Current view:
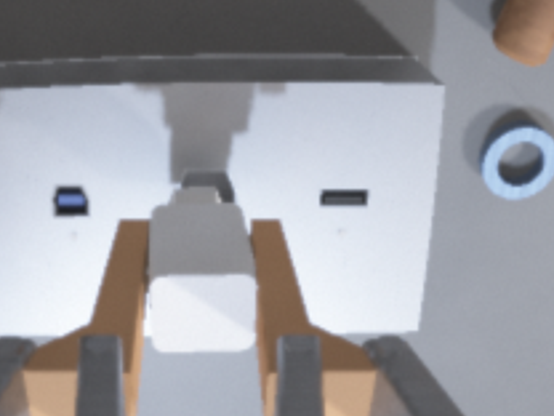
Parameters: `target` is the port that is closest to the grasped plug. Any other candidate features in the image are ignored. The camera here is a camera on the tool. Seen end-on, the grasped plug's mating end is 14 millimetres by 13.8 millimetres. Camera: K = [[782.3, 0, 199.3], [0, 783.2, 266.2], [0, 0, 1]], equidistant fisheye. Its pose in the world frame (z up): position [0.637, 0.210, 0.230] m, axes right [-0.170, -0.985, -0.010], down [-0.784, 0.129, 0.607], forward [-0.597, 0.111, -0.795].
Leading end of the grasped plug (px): (194, 213)
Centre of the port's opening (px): (207, 198)
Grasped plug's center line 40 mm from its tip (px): (202, 303)
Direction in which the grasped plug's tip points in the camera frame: [-0.04, -0.49, 0.87]
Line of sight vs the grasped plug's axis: 26 degrees
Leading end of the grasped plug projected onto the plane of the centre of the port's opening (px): (195, 199)
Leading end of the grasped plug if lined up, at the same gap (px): (206, 213)
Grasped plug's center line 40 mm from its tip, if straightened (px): (190, 297)
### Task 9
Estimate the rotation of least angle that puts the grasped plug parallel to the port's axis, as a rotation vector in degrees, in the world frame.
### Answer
[-3, 2, 1]
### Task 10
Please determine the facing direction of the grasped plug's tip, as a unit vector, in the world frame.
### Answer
[-0.13, 0.08, -0.99]
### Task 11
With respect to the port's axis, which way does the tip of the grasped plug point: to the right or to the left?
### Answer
Left
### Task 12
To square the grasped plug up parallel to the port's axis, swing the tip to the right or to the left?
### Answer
Right
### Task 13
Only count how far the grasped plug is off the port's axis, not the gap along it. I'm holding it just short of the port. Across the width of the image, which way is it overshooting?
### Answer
To the left.
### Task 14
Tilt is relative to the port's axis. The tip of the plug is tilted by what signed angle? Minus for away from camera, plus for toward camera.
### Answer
+2°
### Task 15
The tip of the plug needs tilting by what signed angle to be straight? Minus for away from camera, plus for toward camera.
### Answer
-2°
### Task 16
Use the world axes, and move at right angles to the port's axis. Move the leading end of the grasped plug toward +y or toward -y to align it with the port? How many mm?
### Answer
-y, 2.9 mm
